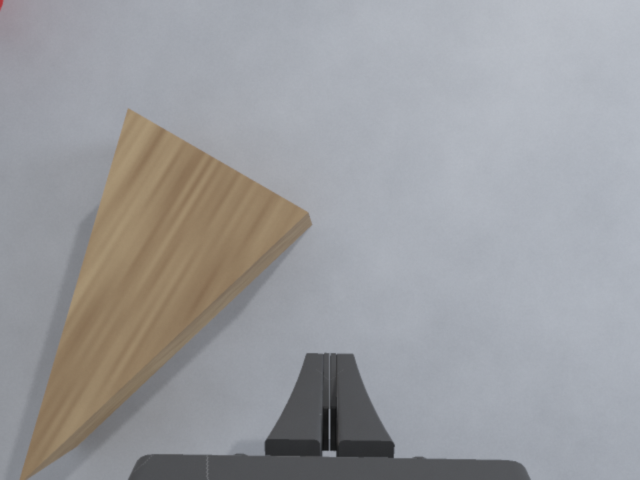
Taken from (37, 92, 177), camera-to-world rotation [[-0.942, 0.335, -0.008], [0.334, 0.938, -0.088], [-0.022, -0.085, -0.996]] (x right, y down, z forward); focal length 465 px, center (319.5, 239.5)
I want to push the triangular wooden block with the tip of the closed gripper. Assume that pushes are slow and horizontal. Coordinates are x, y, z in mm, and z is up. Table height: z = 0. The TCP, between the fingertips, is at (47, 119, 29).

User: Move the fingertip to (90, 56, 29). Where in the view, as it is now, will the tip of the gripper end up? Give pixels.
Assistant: (140, 227)

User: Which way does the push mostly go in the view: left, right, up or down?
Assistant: left

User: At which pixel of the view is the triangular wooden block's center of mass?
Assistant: (170, 266)

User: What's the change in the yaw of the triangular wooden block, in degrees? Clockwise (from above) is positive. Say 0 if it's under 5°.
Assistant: -35
